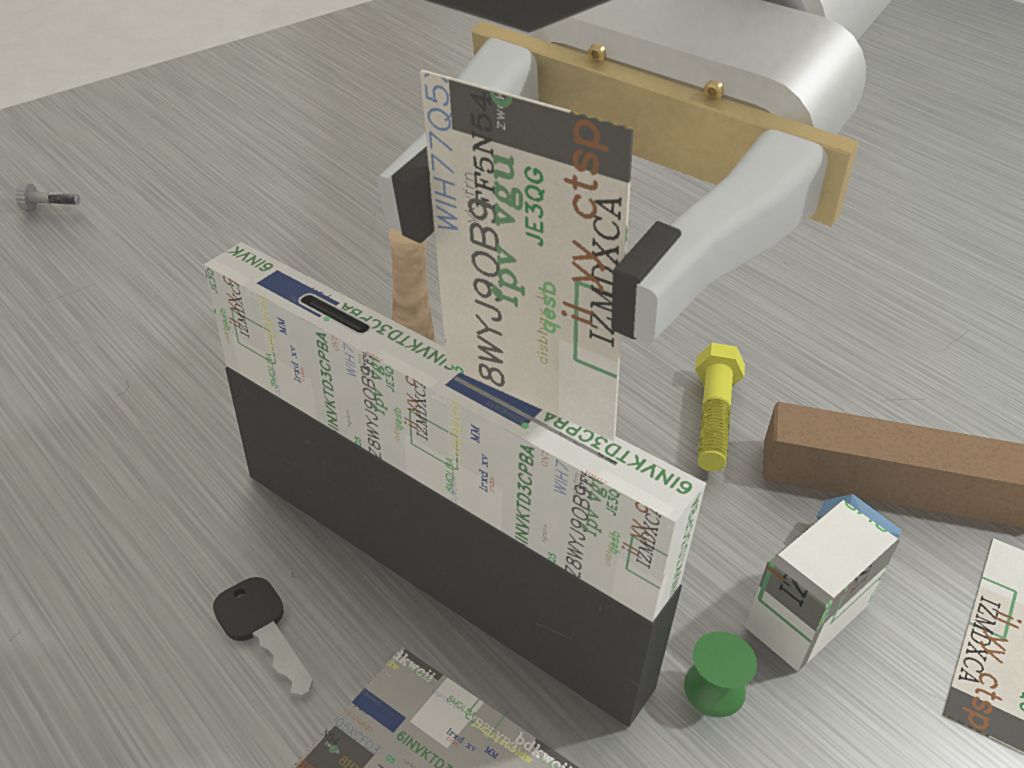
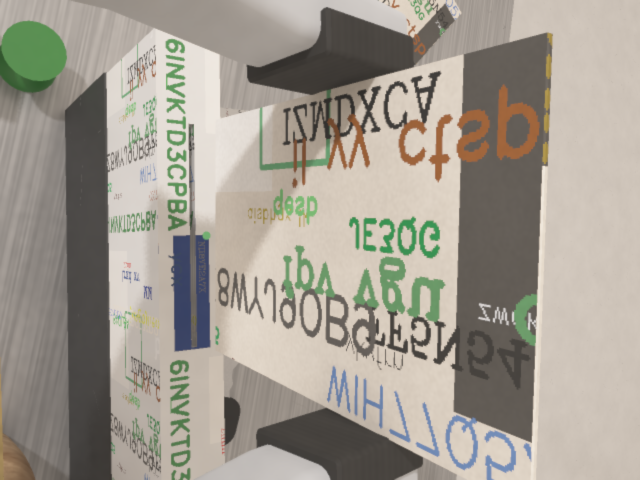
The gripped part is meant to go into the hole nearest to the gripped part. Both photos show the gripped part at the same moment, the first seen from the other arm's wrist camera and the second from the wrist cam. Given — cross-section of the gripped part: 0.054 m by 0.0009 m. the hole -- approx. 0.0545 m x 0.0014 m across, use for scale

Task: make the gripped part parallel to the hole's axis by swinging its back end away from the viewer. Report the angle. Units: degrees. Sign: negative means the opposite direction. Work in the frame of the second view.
-0.2

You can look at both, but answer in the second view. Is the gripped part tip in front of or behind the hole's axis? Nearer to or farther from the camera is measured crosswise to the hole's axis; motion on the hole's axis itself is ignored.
Behind

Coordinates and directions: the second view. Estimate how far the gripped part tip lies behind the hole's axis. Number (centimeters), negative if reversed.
+0.26

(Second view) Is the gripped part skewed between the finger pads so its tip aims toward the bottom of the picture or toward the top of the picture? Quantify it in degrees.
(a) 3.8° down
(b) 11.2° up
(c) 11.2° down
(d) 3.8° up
d

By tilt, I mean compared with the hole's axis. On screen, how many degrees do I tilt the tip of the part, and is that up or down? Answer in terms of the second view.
3.9°, down

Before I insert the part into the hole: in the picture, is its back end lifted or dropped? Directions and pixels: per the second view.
Dropped

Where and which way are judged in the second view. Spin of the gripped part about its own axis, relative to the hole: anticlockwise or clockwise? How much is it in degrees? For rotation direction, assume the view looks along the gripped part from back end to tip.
0.9° anticlockwise
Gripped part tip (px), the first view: (527, 401)
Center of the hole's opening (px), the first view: (532, 419)
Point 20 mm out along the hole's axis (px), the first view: (536, 365)
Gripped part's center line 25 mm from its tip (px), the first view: (525, 327)
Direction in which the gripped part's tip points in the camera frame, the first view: [0.03, 0.76, 0.65]
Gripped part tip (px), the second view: (216, 236)
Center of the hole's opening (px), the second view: (192, 235)
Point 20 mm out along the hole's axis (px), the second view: (228, 234)
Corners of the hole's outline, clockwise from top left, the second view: (188, 127), (194, 127), (196, 343), (191, 344)
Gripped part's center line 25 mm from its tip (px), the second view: (270, 243)
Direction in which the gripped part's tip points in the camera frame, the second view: [-0.57, -0.06, 0.82]
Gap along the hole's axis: 0.84 cm
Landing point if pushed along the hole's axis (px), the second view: (202, 236)
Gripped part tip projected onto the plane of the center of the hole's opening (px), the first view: (526, 423)

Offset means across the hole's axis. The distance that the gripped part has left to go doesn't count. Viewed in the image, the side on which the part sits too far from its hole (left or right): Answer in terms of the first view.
Left
